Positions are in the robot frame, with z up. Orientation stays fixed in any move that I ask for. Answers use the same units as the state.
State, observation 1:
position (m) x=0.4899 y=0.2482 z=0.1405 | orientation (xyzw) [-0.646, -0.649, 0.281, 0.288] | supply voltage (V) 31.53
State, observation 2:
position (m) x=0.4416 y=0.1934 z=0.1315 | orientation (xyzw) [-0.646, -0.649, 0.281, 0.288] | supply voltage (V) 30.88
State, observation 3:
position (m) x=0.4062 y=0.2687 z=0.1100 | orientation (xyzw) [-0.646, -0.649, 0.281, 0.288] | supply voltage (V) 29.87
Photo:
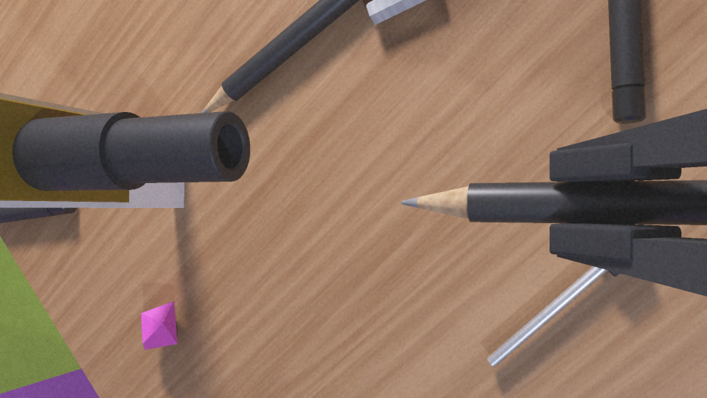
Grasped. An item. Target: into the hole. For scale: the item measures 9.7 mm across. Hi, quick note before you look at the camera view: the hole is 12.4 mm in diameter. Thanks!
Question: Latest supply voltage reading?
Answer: 29.87 V
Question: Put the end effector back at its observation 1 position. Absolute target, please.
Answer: x=0.4899 y=0.2482 z=0.1405
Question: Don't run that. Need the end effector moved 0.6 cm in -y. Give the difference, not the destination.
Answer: x=0.0000 y=-0.0060 z=0.0000
